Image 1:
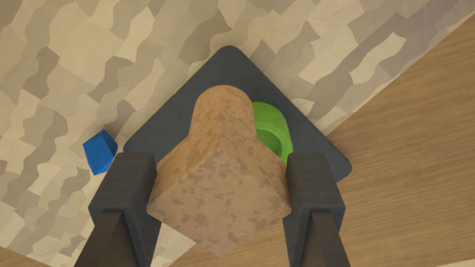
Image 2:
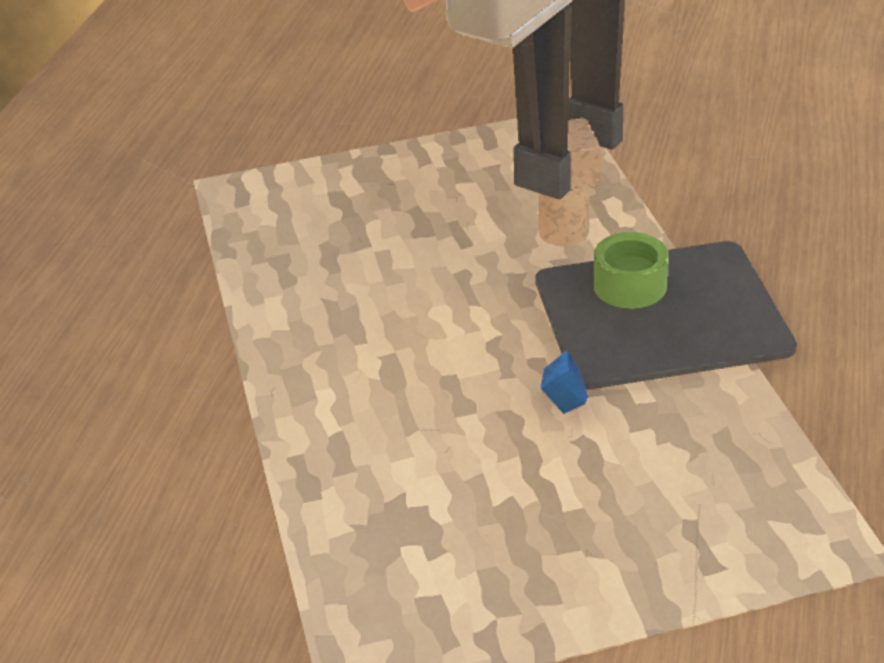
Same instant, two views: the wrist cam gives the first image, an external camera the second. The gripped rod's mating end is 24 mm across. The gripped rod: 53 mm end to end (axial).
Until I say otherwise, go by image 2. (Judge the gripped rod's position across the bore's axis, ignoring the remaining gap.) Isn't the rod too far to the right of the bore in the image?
No
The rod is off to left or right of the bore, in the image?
Left
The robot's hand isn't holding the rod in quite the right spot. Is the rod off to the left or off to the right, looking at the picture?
It's off to the left.
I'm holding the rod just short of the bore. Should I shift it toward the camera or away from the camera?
I should shift it toward the camera.
